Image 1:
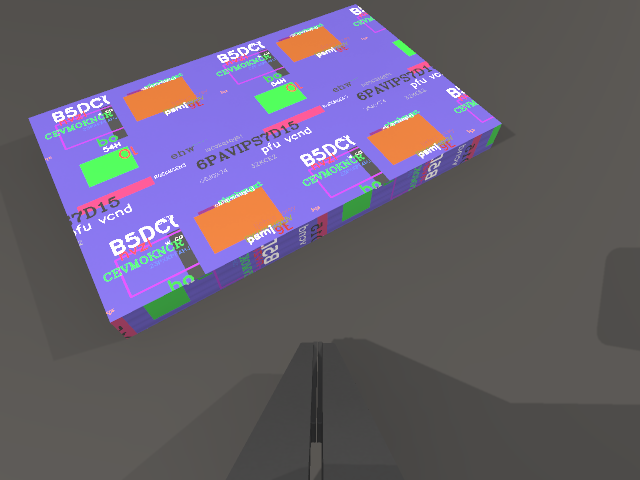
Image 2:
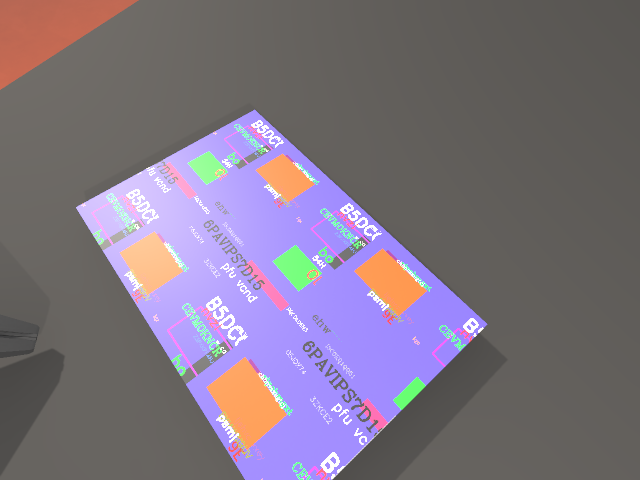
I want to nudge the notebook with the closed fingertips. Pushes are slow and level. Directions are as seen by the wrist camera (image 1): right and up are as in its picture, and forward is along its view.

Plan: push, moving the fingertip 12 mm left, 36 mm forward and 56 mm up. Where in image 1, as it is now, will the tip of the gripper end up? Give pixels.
(284, 171)

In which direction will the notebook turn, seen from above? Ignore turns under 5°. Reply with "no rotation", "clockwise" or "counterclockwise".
no rotation

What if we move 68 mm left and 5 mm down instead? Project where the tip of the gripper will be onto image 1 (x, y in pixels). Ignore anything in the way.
(74, 368)

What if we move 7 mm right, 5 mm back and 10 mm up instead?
(344, 319)

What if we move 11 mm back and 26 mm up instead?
(317, 259)
